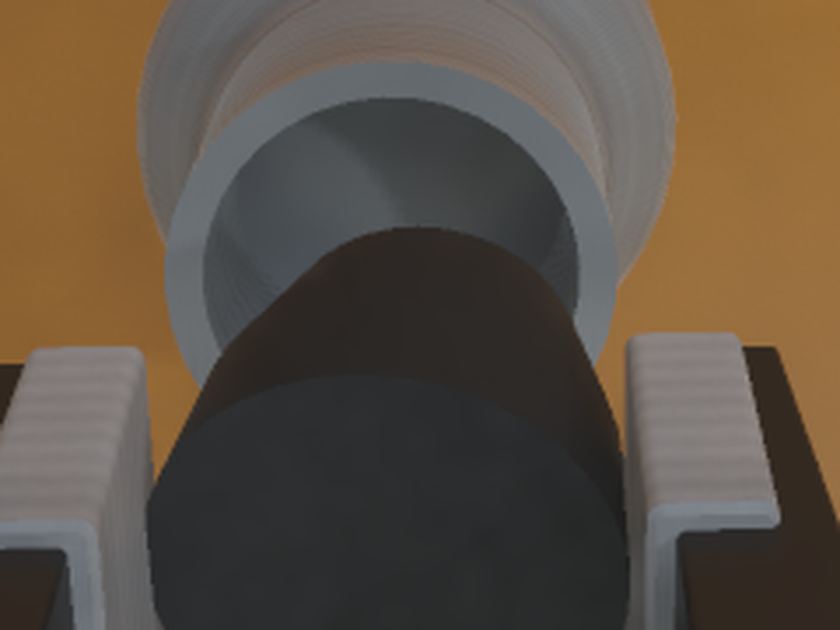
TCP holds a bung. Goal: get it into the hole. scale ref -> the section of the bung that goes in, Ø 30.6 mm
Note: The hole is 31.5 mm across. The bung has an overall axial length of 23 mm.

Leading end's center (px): (428, 354)
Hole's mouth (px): (391, 278)
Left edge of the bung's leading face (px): (278, 335)
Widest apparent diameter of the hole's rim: 377 px
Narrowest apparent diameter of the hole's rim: 353 px
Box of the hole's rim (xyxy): [203, 97, 579, 452]
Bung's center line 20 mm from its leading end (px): (389, 546)
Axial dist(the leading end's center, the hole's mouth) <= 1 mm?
No
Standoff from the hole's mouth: 14.5 mm
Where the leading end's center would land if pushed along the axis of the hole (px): (433, 277)
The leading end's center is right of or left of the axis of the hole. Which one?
Right
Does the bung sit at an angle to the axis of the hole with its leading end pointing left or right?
Right
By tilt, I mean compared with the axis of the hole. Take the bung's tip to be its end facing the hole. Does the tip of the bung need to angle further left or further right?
Further left
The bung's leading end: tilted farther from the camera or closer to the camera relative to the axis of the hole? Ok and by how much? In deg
Closer, 13°
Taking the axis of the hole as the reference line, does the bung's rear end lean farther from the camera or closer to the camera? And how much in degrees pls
Farther, 13°
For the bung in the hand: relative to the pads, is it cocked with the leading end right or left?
Right
